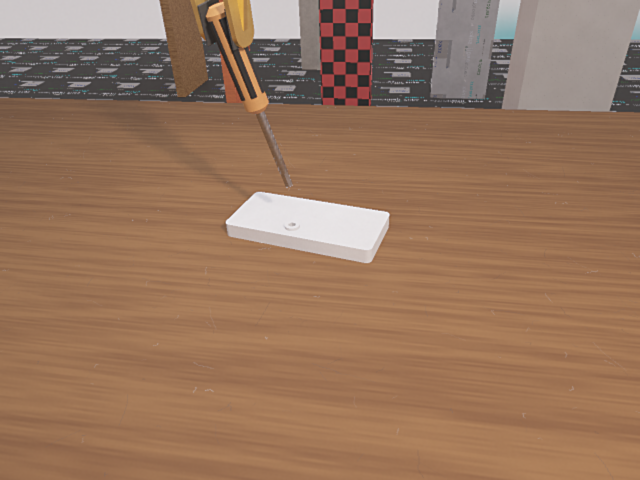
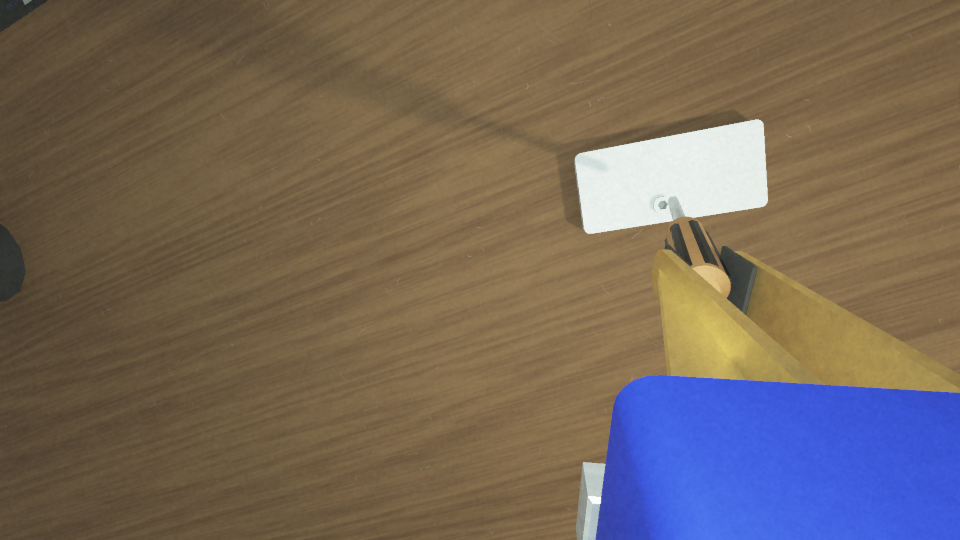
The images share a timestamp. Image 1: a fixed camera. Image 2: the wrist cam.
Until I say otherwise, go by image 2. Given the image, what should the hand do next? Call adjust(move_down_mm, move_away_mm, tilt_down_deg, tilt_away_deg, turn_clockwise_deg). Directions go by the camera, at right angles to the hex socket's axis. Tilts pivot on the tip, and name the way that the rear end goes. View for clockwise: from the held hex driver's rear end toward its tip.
adjust(3.0, 2.7, -13, 9, -2)
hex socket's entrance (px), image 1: (292, 224)
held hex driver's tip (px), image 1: (289, 185)
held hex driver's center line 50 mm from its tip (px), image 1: (259, 113)
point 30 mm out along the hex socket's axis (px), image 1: (289, 182)
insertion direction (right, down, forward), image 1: [0.03, 0.83, 0.55]
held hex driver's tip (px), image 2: (672, 200)
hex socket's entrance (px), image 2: (662, 205)
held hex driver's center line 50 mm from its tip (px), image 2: (683, 229)
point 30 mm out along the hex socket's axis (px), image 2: (679, 207)
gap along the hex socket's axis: 26.1 mm
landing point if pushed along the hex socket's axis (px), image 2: (658, 199)
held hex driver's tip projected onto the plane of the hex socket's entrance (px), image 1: (291, 221)
